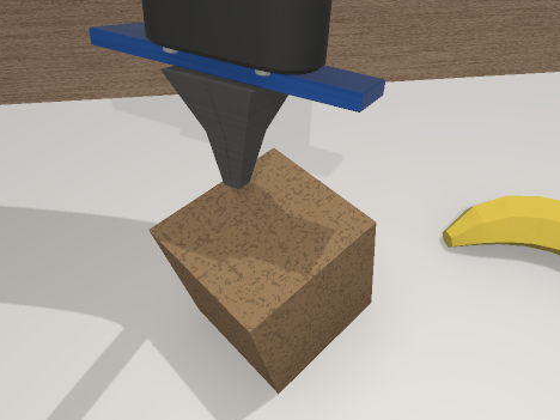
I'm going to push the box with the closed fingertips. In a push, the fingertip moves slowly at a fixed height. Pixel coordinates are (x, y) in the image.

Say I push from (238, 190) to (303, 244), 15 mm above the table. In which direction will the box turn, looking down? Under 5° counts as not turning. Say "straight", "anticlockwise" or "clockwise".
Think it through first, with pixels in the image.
In the image, it goes mostly right.
The center of mass is at (276, 271). Projected to the push's height, it's at (282, 293).
The push's line passes above the center of mass.
Pushing right, above the center of mass, turns it clockwise.
Answer: clockwise
